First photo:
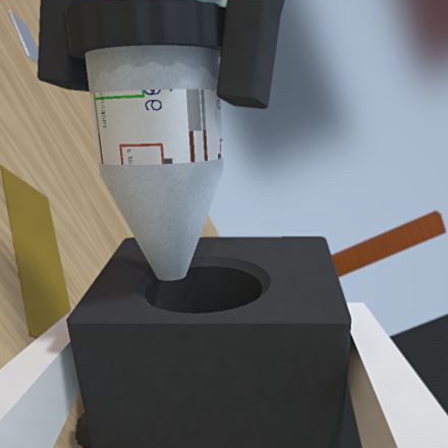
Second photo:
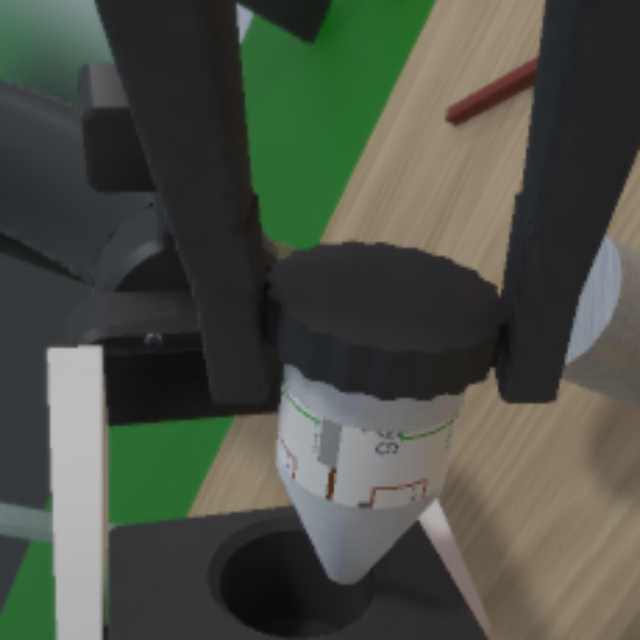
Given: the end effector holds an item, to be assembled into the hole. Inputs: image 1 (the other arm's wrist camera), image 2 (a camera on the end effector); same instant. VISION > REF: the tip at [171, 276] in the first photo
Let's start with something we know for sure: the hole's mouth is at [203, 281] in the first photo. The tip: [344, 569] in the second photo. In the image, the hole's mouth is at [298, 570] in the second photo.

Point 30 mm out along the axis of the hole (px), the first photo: [195, 152]
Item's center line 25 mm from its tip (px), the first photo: [162, 170]
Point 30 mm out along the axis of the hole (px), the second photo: [305, 424]
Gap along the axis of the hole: 0.5 mm
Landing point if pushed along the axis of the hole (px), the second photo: [344, 571]
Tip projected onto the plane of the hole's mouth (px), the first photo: [171, 278]
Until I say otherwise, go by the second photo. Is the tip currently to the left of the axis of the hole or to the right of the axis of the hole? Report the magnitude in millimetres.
8.2 mm right
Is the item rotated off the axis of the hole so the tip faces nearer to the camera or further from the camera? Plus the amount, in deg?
6 degrees further
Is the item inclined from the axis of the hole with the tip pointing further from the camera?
Yes
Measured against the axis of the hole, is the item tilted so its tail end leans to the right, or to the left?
Right
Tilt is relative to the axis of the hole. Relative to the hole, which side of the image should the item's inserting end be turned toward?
Right
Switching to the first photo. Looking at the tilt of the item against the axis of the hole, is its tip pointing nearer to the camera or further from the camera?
Nearer
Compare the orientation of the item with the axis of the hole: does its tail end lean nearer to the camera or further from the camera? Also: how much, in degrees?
7 degrees further
